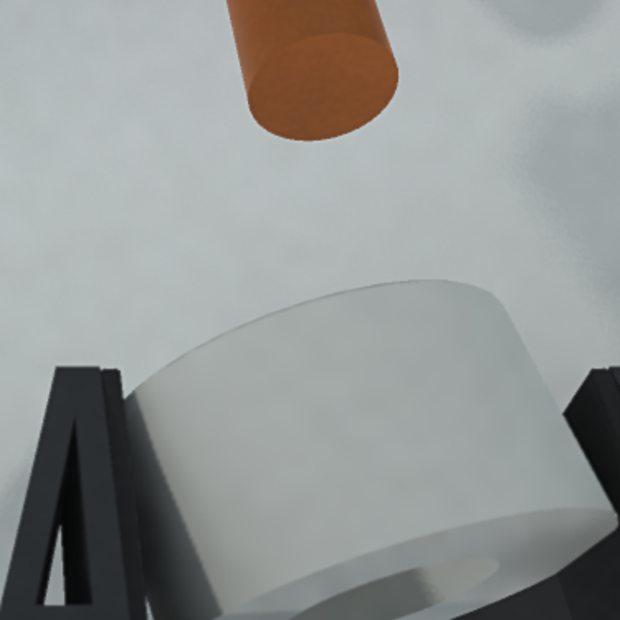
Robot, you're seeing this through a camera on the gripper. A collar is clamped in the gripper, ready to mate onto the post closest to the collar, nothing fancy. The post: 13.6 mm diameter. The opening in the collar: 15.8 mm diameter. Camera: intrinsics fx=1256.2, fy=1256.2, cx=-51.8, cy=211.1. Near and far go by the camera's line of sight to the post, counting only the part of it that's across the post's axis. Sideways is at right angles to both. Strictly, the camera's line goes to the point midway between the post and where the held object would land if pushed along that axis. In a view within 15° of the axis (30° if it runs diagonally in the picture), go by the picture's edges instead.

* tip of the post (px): (322, 89)
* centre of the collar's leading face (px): (298, 388)
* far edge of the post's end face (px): (332, 138)
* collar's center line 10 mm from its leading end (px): (350, 512)
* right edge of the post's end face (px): (398, 70)
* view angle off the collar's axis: 70°

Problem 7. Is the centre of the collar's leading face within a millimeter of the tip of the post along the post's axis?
no
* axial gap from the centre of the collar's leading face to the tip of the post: 31.6 mm
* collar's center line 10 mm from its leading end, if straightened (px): (322, 507)
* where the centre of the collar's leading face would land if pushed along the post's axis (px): (238, 101)

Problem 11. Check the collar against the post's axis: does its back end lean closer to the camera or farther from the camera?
farther

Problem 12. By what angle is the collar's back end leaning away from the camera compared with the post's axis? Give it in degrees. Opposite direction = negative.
13

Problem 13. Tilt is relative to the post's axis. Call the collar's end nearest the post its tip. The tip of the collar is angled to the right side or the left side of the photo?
It is angled to the left side.

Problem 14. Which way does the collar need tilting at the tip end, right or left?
Right
